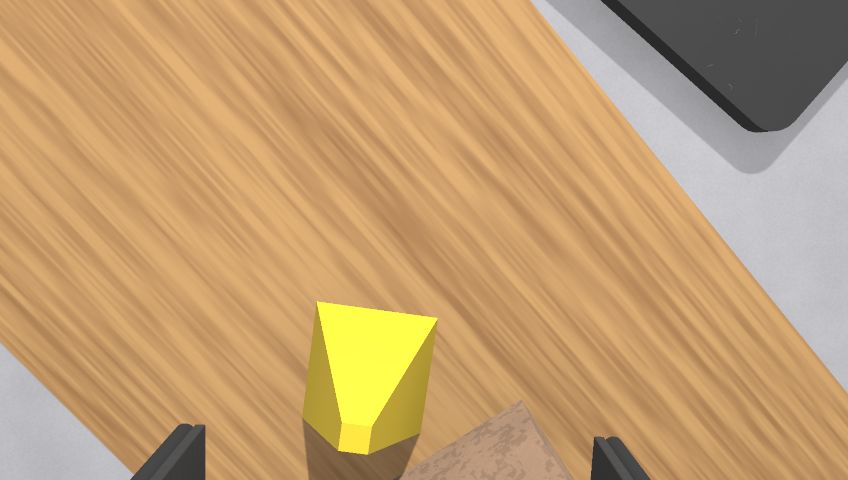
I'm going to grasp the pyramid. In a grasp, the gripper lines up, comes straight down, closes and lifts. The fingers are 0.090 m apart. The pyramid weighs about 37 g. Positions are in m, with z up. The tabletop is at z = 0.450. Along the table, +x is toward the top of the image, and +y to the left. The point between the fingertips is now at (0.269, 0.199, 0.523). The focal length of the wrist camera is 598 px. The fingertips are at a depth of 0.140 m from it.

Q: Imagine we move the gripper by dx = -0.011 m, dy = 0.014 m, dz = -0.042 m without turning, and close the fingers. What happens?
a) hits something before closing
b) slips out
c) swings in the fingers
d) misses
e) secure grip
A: e

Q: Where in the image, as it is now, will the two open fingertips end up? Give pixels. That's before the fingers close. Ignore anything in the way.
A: (209, 429) and (504, 438)

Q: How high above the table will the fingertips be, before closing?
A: 0.031 m

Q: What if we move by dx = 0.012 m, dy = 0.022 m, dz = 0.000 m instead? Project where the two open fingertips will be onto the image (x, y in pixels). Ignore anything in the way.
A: (105, 413) and (496, 425)

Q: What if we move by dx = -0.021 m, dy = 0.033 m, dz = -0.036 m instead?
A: (139, 468) and (442, 477)
